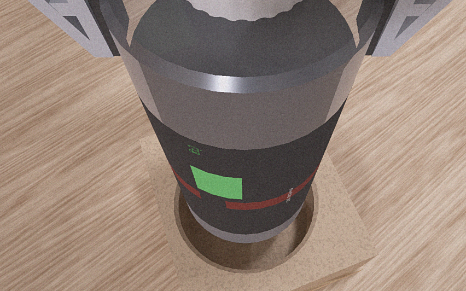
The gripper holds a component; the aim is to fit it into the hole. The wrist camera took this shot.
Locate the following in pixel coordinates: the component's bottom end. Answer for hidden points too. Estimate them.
(245, 183)
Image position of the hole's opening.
(246, 198)
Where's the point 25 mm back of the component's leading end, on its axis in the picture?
(245, 163)
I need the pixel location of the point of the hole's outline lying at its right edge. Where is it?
(313, 191)
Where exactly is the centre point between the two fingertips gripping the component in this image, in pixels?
(244, 37)
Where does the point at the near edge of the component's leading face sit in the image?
(251, 239)
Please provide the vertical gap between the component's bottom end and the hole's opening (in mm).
5.1
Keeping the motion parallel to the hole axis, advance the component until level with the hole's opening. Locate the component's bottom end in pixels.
(246, 187)
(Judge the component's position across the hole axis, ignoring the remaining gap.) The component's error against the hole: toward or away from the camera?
Away
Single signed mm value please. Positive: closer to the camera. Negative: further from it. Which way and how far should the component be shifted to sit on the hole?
6.1
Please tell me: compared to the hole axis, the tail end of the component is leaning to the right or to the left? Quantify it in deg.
2° right
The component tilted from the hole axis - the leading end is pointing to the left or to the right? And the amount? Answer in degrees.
2° left
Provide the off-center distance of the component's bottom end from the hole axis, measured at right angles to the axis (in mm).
6.1
